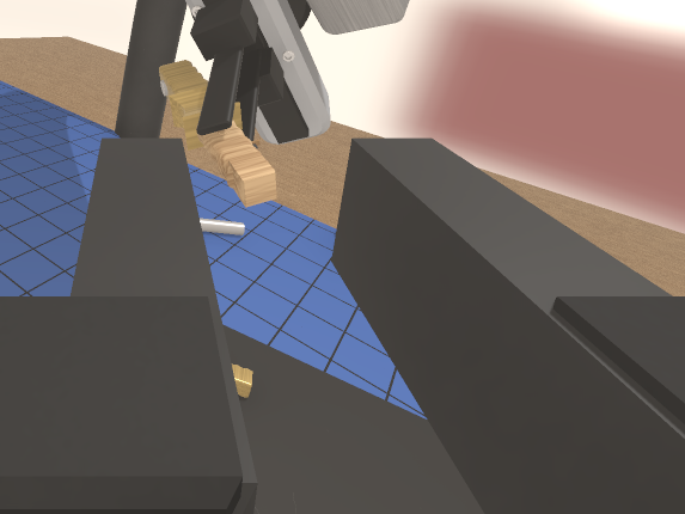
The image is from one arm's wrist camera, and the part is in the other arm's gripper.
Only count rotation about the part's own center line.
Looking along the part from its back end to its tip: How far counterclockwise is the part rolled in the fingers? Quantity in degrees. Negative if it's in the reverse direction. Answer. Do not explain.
20

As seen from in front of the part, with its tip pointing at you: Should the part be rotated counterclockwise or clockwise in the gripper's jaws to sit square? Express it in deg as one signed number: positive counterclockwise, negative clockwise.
20

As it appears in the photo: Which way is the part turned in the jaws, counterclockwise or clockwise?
Clockwise

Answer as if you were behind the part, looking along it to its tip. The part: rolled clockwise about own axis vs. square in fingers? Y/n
No
